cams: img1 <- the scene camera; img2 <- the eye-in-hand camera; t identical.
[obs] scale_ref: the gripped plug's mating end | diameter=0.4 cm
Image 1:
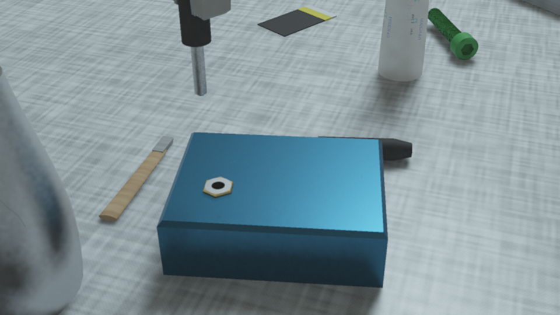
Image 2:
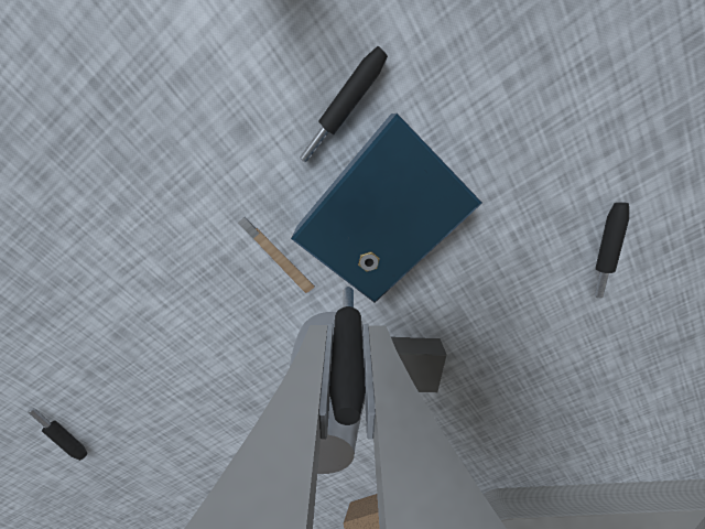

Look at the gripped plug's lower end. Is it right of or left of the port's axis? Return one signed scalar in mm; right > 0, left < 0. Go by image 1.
-3.2
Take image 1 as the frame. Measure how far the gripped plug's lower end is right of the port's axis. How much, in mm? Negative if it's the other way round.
-3.2
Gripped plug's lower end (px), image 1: (200, 93)
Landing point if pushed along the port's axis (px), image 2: (348, 259)
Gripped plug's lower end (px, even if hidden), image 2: (348, 290)
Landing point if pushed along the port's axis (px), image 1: (207, 169)
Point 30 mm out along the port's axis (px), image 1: (212, 105)
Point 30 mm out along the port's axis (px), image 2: (373, 295)
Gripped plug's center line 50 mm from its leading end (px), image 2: (347, 396)
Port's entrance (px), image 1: (218, 185)
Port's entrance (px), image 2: (369, 262)
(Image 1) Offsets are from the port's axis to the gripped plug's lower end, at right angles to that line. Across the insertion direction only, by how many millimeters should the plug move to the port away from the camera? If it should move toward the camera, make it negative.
-9.5 mm
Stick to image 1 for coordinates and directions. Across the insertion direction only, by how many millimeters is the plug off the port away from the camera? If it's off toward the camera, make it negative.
+9.5 mm
